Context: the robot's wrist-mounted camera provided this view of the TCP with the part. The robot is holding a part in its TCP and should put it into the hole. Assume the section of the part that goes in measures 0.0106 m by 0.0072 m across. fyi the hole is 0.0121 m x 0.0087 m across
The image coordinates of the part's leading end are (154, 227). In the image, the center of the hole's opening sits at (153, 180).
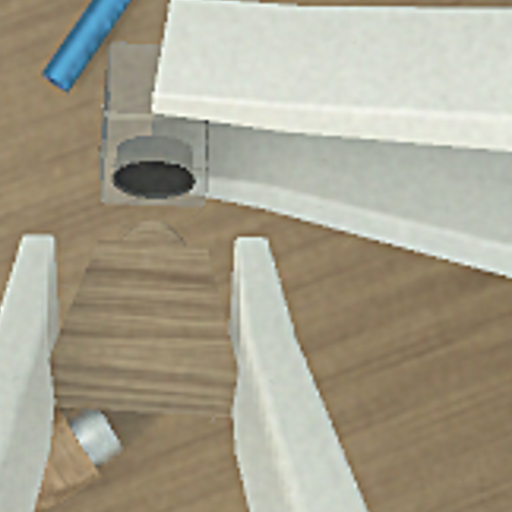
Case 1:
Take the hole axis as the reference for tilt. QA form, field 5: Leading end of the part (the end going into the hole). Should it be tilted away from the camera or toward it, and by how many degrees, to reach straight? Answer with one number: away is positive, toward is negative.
2.8°
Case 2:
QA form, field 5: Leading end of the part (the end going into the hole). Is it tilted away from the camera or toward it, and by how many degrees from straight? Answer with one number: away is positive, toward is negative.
-2.8°
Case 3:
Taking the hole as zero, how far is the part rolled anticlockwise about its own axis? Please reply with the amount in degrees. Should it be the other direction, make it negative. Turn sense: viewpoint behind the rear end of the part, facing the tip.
-0.4
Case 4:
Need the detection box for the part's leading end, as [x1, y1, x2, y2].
[135, 220, 172, 234]
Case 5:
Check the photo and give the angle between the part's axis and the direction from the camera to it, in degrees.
57.5 degrees
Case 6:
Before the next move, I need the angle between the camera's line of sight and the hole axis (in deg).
52.5 degrees
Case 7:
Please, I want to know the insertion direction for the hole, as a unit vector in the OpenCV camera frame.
[0.05, -0.81, 0.58]
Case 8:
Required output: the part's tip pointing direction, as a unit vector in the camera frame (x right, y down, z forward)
[0.07, -0.84, 0.54]
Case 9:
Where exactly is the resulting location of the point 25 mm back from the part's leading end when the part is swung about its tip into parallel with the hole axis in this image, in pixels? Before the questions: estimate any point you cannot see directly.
(147, 374)
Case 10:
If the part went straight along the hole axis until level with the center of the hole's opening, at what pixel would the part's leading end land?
(156, 181)
